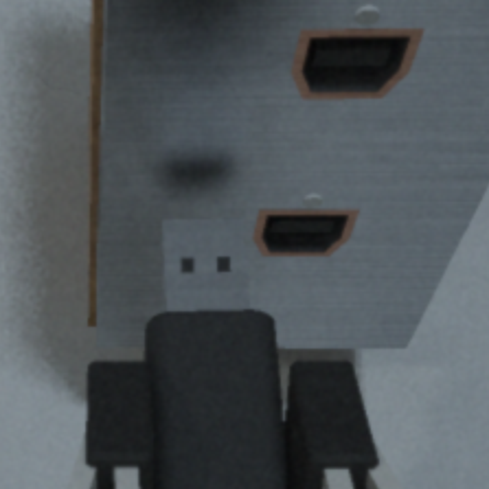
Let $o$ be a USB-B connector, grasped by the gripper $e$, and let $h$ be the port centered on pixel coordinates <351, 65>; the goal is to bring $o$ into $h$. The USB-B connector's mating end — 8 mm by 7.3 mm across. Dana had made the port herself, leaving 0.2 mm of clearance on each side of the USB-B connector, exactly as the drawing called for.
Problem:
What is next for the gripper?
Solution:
Swing the USB-B connector's back end 2.2 degrees away from the camera, pivoting on its tip. Shift the USB-B connector 15.1 mm right and 20.4 mm towards the camera. Then push it straight in.
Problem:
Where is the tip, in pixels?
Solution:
(200, 237)
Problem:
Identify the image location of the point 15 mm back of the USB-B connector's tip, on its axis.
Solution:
(208, 366)
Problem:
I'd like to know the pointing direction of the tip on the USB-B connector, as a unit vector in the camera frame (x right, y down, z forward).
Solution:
[0.02, -0.88, 0.47]
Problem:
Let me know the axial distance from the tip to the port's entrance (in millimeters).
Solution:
3.8
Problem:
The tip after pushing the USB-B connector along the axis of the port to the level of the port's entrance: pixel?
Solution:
(198, 205)
